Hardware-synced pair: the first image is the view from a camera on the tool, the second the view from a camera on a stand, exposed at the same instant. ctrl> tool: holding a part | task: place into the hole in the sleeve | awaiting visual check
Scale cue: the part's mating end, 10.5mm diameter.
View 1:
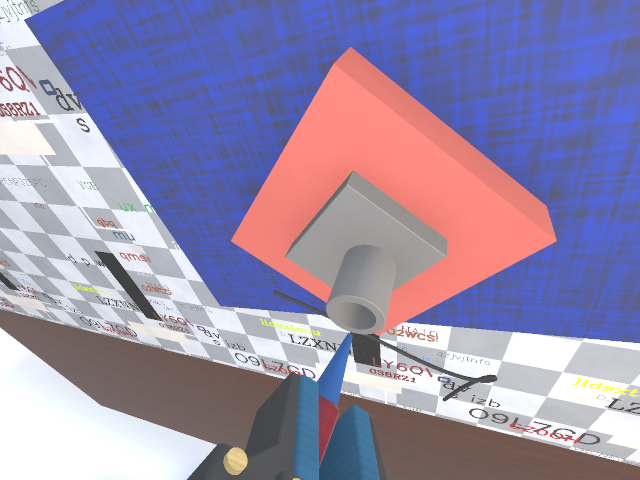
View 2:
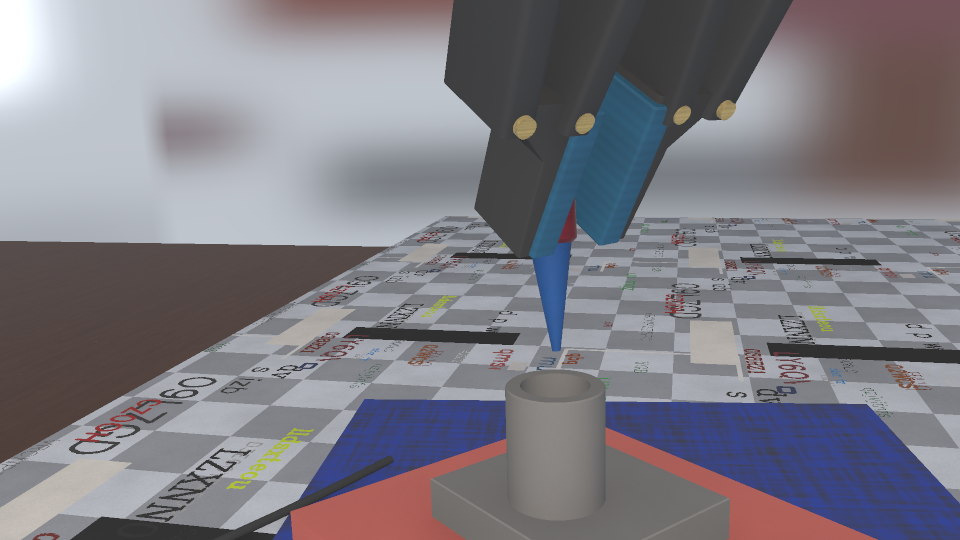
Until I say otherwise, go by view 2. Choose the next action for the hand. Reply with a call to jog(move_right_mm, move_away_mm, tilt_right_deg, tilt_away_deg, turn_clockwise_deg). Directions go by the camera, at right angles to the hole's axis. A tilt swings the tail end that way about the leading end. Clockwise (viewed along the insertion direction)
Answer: jog(-0.4, 0.5, 3, -8, 0)
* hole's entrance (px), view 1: (354, 316)
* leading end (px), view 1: (350, 334)
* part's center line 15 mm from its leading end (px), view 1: (335, 369)
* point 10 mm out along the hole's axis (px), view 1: (348, 337)
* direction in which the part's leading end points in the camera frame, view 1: [0.40, -0.68, 0.61]
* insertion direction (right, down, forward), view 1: [0.30, -0.65, 0.70]
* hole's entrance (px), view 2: (555, 385)
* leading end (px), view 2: (556, 350)
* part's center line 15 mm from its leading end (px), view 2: (553, 290)
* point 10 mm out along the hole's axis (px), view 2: (554, 347)
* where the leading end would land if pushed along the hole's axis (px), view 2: (556, 385)
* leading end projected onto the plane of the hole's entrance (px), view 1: (355, 315)
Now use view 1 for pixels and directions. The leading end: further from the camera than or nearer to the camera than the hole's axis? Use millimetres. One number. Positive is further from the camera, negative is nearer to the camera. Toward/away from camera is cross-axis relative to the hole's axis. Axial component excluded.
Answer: -1
